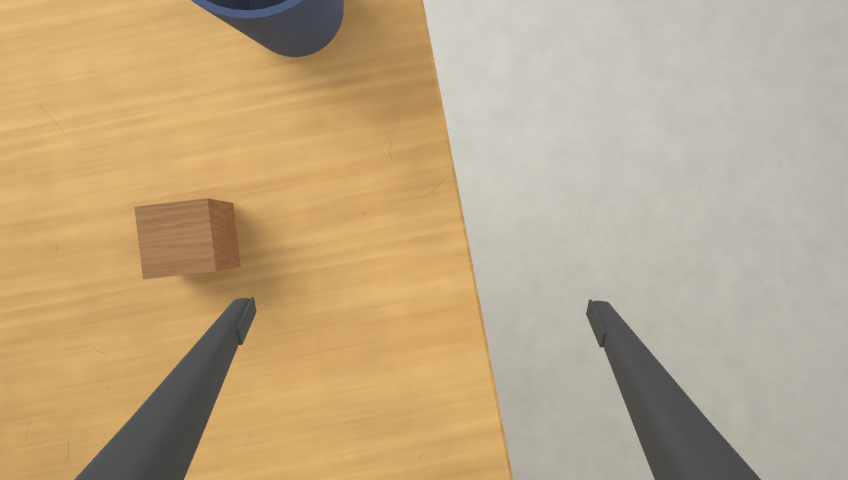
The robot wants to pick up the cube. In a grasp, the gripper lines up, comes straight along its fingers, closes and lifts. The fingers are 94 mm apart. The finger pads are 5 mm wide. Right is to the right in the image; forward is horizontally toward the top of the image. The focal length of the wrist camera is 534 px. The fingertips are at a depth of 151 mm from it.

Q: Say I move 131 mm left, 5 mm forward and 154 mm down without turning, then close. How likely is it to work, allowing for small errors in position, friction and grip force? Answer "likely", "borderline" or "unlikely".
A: likely

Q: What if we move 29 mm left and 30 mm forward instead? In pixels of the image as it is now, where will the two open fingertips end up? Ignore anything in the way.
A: (153, 197) and (486, 199)

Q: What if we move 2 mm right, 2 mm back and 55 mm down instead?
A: (305, 291) and (548, 293)

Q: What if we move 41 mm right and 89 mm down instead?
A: (409, 278) and (617, 280)

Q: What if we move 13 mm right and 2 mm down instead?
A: (304, 303) and (632, 305)
